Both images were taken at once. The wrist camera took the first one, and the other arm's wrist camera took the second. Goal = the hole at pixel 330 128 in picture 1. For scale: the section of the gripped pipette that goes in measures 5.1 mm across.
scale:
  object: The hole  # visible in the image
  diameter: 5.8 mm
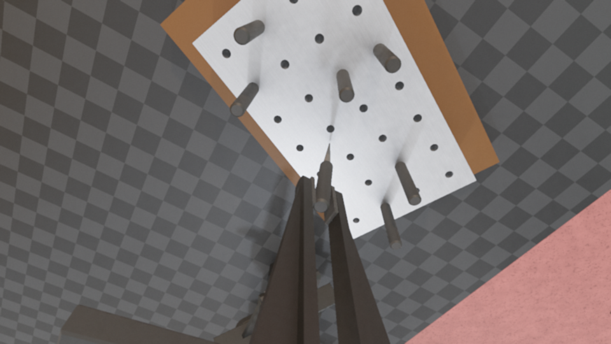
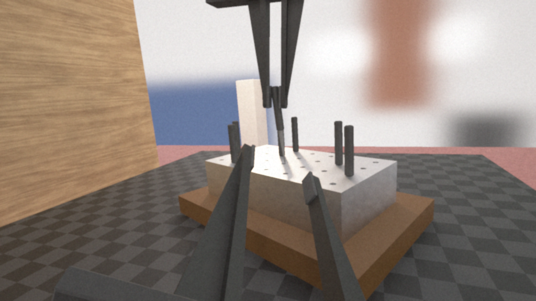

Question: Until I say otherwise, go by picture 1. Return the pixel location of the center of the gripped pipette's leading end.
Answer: [329, 143]
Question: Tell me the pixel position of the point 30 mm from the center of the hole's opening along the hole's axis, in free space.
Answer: [331, 148]
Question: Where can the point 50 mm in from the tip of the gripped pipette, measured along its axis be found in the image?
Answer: [324, 177]
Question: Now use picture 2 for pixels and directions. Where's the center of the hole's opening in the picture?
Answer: [283, 163]
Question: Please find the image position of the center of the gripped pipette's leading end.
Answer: [285, 164]
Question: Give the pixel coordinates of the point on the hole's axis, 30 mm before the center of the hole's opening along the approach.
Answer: [281, 136]
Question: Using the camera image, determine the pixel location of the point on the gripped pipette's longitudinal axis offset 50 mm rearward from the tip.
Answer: [278, 115]
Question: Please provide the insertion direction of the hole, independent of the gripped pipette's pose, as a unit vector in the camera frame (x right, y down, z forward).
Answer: [0.07, 0.98, 0.21]
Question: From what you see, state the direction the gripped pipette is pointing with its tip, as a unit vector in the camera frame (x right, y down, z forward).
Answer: [0.14, 0.97, 0.17]
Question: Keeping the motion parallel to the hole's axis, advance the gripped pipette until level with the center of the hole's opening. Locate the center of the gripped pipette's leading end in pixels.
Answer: [285, 166]
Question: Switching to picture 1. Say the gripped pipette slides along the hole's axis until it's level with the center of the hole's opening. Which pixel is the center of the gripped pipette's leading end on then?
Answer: [329, 142]
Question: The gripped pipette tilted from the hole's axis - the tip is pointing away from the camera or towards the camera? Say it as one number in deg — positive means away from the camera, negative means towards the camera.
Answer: 3
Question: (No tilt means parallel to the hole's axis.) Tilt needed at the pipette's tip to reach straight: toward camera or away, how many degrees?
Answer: Toward, 3°
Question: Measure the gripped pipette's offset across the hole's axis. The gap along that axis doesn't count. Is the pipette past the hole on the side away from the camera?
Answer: Yes
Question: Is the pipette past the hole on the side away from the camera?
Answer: Yes
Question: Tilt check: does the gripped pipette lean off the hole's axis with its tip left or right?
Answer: Right
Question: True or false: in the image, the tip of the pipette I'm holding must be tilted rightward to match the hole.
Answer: False
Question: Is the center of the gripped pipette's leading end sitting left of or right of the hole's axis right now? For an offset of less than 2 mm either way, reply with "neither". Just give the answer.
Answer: neither
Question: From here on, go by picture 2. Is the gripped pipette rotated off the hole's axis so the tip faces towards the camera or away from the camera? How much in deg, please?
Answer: Towards, 2 deg
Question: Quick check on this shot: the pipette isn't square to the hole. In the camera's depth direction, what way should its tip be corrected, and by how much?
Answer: Away from the camera, 2°
